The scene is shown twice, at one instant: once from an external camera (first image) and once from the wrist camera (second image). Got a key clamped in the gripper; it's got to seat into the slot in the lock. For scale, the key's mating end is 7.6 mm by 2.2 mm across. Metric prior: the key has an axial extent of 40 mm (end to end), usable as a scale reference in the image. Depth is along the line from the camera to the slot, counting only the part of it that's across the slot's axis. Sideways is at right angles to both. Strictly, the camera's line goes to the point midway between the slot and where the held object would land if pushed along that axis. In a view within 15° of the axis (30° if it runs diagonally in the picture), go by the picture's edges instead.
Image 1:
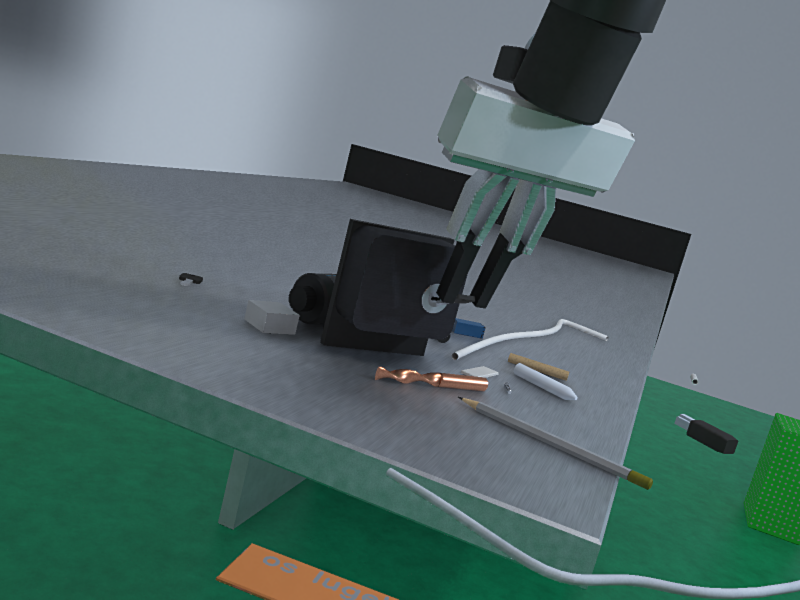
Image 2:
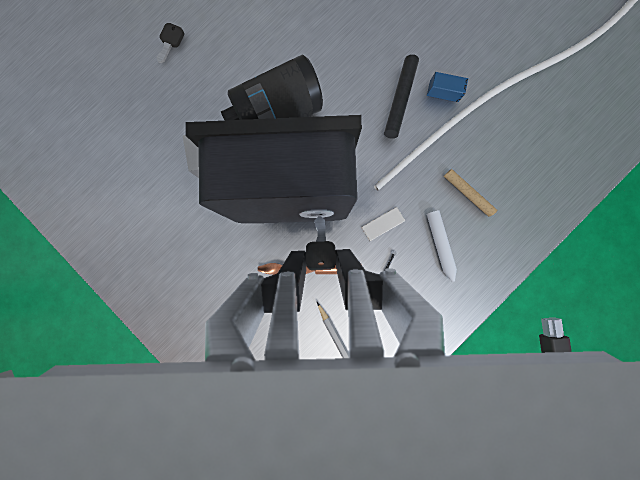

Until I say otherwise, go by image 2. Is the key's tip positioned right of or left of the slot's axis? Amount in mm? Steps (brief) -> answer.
Tip at [319, 217], slot at [316, 214]
Gap along the axis ≈ 1.4 mm
Pushed straight in, it lands at [319, 215]
Its miss has a component of 2.8 px right
Scale that way ≈ 1.4 px/mm
Offset = 2.8 / 1.4 = 2.0 mm
=> right, 2.0 mm
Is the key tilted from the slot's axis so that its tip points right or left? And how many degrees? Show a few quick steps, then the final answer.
Tip at [319, 217]
30 mm back along its center line: [320, 255]
If it were straight, that would be at [320, 259]
The difference has a component of 0.1 px left
At about 1.46 px/mm, that's 0.1 / 1.46 = 0.1 mm
Its rear end leans asin(0.1 / 30) = 0° that way
=> 0°
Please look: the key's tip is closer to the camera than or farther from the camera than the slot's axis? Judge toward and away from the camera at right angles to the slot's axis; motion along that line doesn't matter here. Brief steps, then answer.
Image 2: tip at [319, 217], slot at [316, 214]
Image 1: tip at [437, 303], slot at [435, 298]
Let g be the gap along the axis, d the offset away from image 2's camera, and s the offset to the right in image 2
s ≈ 2.0 mm
In image 2 it looks 2.0 mm out along the axis: 0.98 g + 0.2 d = 2.0
In image 1 it looks 2.2 mm across the axis (down is positive): 0.95 d - 0.32 s = 2.2
Solving: g = 1.4 mm, d = 3.0 mm
=> farther
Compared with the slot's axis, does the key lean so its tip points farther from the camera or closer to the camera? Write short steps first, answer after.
If it were straight, the key would be seen about 79° from end-on
It's seen about 56° from end-on
Its rear end leans 79 - 56 = 23° closer to the camera, so its tip points farther from the camera
=> farther
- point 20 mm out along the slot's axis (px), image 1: [448, 306]
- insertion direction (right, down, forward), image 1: [-0.44, -0.28, 0.85]
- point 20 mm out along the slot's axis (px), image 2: [317, 242]
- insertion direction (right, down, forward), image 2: [-0.03, -1.00, 0.05]
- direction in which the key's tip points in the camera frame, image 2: [-0.02, -0.90, 0.44]
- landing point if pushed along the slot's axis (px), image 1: [436, 302]
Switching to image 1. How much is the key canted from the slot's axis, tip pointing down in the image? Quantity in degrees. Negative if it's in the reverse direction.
22
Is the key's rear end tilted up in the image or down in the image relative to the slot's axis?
up
